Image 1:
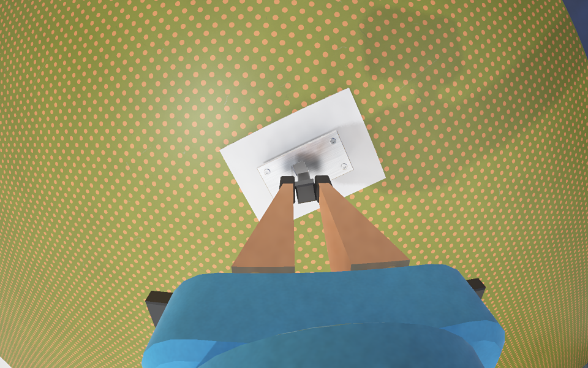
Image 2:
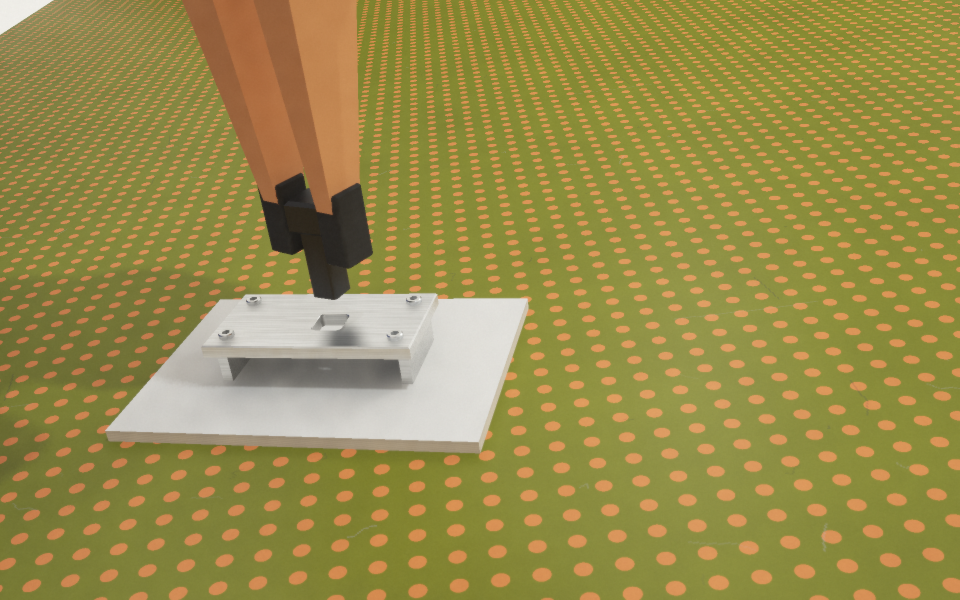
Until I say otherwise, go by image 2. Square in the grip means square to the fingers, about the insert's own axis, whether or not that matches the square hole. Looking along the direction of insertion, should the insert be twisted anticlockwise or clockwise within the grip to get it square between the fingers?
clockwise
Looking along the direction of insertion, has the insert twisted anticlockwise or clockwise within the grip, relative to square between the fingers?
anticlockwise
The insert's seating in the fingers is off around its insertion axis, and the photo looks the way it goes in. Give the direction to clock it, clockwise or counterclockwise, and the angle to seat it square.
clockwise, 9.4°
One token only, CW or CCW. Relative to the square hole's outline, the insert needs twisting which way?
CCW
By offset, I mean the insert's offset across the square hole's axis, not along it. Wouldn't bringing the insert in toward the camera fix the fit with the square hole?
Yes
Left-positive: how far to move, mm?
2.2 mm
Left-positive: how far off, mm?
-2.2 mm
